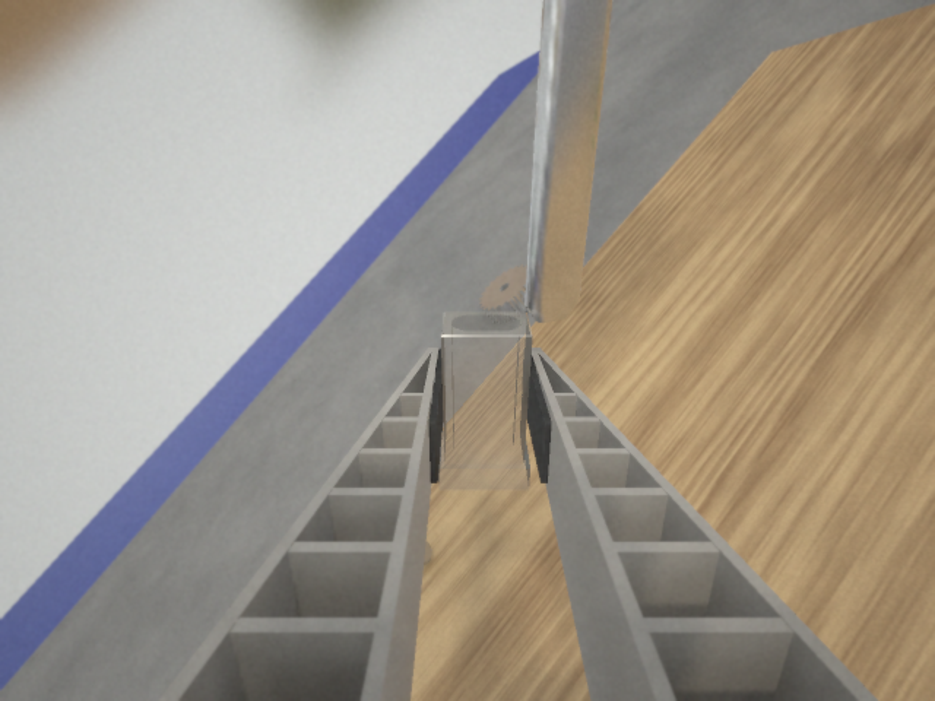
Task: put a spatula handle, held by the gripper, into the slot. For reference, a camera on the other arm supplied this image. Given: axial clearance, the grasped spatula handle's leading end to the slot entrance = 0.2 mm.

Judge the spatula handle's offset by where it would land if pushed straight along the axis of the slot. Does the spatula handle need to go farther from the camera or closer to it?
Closer to the camera, by 4 mm.

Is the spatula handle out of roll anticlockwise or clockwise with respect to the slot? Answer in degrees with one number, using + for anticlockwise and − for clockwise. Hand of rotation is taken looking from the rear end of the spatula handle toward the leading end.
+23

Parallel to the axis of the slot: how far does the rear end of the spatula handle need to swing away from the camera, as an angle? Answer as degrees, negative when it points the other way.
0

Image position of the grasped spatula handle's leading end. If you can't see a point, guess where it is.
(550, 318)

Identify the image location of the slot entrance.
(486, 322)

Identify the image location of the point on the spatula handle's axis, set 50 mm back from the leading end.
(572, 67)

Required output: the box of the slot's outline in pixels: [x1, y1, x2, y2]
[451, 314, 520, 330]

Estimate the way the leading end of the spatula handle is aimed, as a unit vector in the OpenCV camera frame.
[0.00, 0.87, 0.49]

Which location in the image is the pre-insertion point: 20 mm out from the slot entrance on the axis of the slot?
(487, 234)

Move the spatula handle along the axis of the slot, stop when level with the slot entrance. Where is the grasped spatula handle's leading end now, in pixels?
(550, 318)
